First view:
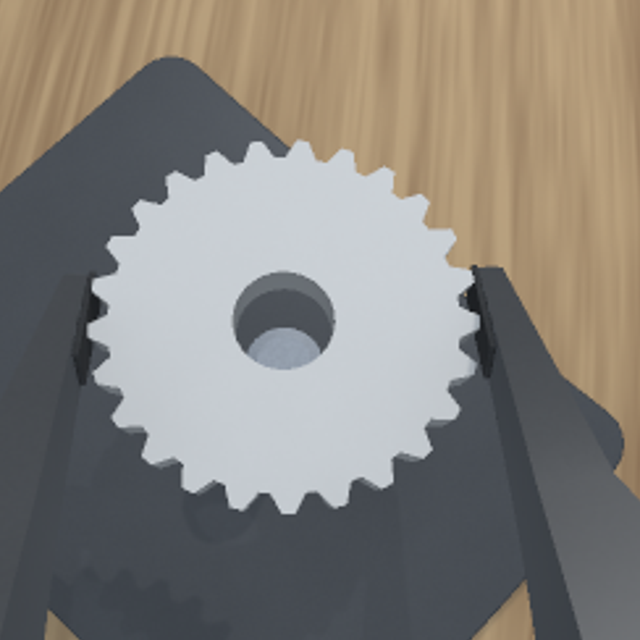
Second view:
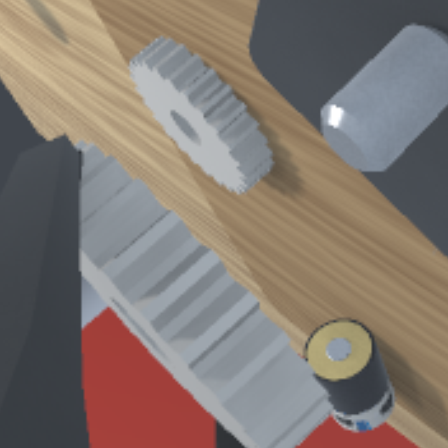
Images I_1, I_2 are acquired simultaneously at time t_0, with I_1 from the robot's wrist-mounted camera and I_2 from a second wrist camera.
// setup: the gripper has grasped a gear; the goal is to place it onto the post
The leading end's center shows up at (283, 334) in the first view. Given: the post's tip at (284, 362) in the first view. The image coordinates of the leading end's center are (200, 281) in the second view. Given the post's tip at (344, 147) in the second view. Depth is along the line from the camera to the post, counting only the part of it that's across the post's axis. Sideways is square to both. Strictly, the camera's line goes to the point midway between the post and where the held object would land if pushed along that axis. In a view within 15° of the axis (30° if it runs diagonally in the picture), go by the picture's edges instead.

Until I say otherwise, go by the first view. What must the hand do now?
It's lined up and straight, so push it straight on.

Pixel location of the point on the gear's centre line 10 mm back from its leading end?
(283, 321)

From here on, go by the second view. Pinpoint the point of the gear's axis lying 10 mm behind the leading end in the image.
(148, 327)

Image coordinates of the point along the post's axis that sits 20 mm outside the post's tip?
(250, 236)

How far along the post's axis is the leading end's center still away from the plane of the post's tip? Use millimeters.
29.9 mm

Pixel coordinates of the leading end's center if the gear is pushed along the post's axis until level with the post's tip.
(344, 147)

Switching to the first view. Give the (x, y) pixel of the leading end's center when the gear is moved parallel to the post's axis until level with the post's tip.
(284, 362)
